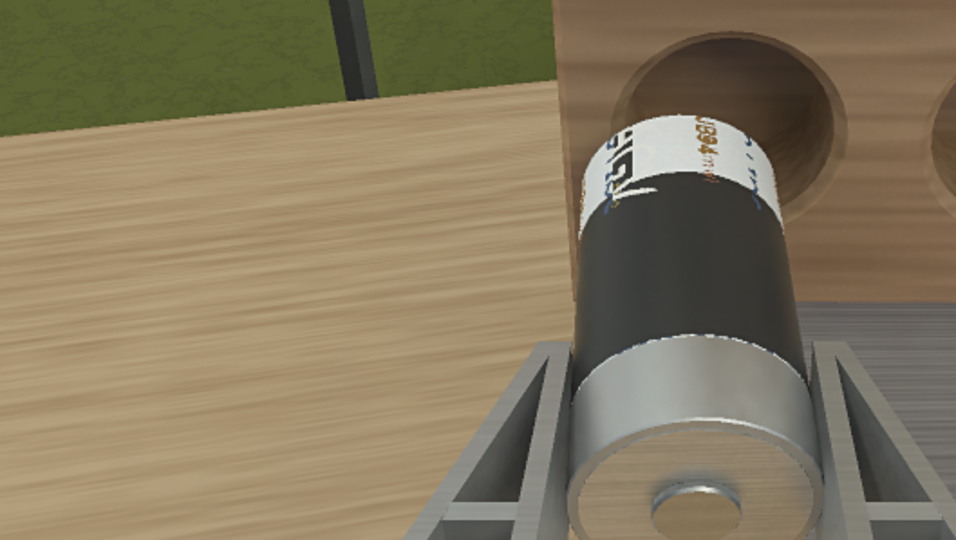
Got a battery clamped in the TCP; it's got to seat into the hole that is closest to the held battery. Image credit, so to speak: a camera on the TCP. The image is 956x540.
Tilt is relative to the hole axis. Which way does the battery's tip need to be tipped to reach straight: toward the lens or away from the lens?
Away from the lens, by 6°.
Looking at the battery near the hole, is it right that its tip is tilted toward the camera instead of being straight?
Yes
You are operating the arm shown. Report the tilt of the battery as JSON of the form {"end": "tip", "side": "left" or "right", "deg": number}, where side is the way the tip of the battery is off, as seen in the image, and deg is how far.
{"end": "tip", "side": "left", "deg": 3}
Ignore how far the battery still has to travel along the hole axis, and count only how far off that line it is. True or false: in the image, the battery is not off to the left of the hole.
False
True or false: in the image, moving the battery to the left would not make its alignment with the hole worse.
False
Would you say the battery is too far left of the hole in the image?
Yes
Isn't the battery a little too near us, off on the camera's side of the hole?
No
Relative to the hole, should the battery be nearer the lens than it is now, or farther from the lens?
Nearer
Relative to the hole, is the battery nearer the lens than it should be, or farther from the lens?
Farther
